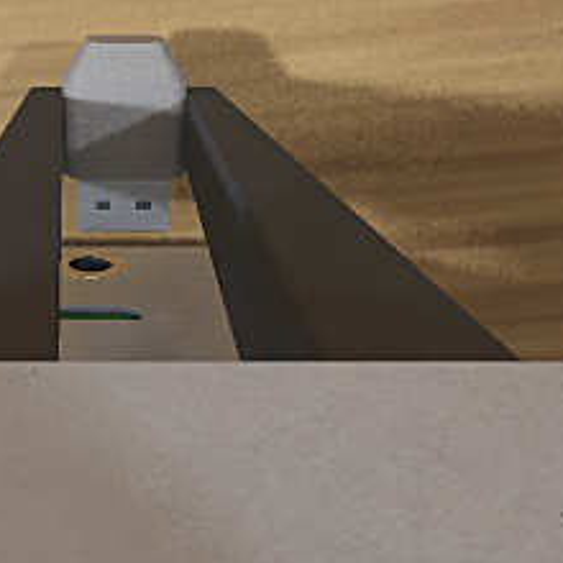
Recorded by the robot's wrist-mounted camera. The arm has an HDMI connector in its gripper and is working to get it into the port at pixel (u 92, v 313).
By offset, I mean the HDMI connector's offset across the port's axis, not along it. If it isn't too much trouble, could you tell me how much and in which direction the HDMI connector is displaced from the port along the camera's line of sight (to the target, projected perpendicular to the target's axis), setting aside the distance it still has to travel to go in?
12.5 mm away from the camera
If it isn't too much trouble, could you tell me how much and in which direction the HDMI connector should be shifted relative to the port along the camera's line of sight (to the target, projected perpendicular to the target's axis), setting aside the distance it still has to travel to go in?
12.5 mm toward the camera
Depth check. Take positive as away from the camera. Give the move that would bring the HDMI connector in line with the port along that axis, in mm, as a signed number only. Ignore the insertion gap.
-12.5
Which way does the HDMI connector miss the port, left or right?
right
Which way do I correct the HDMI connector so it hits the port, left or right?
left
